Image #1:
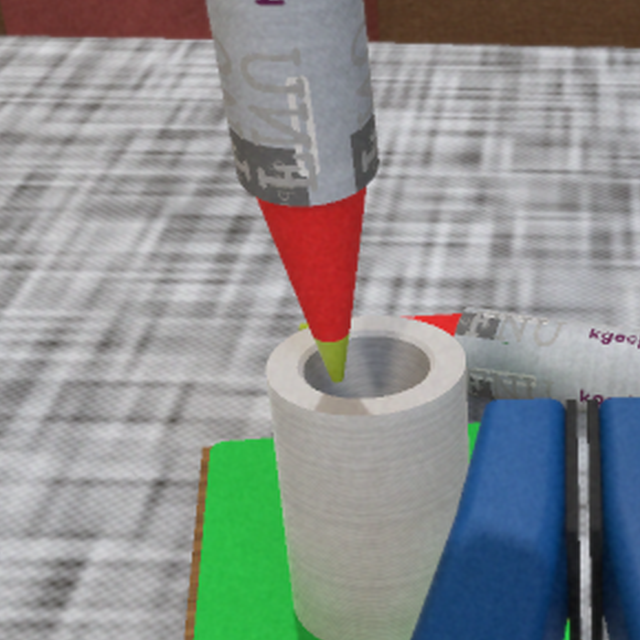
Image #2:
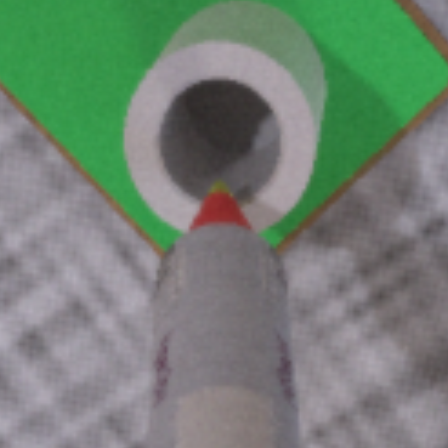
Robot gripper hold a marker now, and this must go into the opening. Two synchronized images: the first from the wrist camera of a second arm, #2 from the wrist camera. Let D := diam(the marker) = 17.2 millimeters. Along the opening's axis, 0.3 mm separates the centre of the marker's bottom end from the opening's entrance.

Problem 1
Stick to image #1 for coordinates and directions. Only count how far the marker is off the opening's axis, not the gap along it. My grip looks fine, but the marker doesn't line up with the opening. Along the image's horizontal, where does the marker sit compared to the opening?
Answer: To the left of it.
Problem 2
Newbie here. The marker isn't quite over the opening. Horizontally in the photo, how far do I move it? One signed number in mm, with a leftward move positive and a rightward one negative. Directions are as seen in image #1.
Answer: -4.2 mm
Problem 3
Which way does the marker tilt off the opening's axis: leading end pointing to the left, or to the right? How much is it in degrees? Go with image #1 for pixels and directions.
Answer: right, 2.0 degrees
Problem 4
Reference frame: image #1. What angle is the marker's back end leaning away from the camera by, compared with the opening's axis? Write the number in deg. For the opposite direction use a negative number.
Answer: -9.7
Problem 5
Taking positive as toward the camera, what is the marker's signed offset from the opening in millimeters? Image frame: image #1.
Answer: +4.2 mm
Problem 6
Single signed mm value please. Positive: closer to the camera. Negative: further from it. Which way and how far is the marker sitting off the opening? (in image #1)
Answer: 4.2
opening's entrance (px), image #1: x=366, y=362
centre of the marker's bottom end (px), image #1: x=337, y=378
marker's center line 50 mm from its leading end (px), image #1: x=291, y=47
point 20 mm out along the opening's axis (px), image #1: x=357, y=232
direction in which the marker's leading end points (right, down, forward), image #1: [-0.02, 0.73, 0.69]
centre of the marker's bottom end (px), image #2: x=219, y=186
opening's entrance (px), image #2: x=219, y=143
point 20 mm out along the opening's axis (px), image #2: x=206, y=175
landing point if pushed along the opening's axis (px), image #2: x=219, y=185
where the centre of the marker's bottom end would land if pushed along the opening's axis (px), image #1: x=337, y=380
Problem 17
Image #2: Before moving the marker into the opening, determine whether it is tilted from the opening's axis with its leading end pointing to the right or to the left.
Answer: left
